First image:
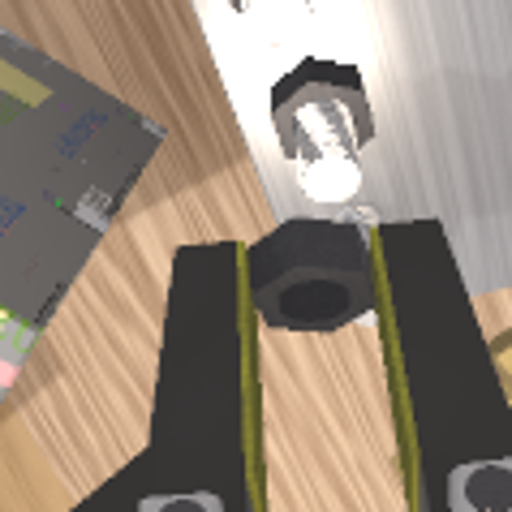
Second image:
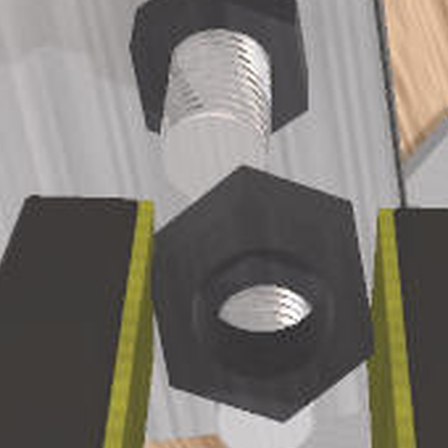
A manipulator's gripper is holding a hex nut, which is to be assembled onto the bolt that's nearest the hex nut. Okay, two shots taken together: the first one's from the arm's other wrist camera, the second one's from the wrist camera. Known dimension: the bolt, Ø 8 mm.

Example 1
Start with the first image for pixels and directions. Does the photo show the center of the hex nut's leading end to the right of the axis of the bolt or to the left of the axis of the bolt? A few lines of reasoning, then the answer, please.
Leading end at (310, 251), bolt at (331, 180)
Gap along the axis ≈ 12.9 mm
Pushed straight on, it lands at (302, 182)
Its miss has a component of 29.4 px left
Scale that way ≈ 8.04 px/mm
Offset = 29.4 / 8.04 = 3.7 mm
So: left
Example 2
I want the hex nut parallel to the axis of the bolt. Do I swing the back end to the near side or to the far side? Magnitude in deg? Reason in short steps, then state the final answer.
If it were straight, the hex nut would be seen about 42° from end-on
It's seen about 55° from end-on
Its back end leans 55 - 42 = 13° to the far side, so its leading end points to the near side
So: near side, 13°
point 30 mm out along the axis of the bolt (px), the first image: (358, 360)
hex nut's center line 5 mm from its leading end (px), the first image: (313, 288)
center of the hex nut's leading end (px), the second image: (262, 269)
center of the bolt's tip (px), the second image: (213, 160)
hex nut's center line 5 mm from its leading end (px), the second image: (262, 301)
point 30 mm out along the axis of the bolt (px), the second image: (190, 446)
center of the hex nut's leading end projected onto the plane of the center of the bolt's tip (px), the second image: (265, 163)
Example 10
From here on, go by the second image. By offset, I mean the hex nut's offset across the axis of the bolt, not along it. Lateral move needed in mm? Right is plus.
-3.7 mm
